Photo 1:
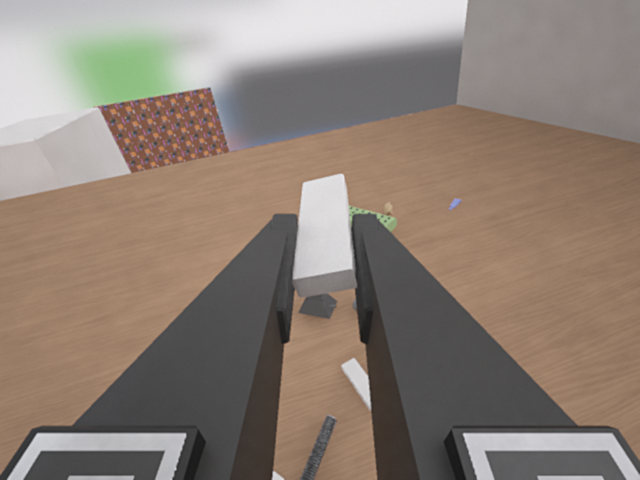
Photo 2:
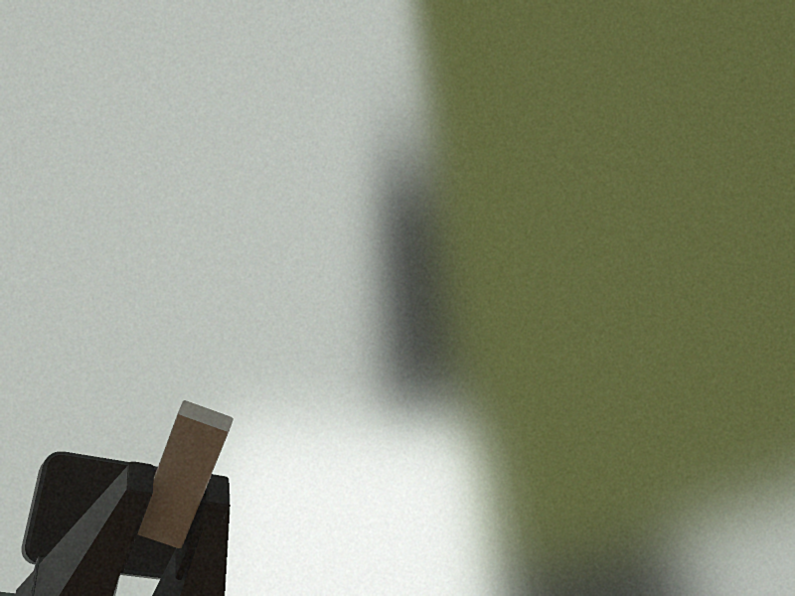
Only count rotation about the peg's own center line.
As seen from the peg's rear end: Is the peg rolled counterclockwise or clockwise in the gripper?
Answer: Counterclockwise
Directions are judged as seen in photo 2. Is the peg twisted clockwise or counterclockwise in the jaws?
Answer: Clockwise
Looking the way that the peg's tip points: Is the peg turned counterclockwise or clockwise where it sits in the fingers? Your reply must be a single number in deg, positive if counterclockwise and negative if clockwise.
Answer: 14.5
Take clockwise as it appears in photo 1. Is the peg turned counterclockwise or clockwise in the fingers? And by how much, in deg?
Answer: 14.5° counterclockwise
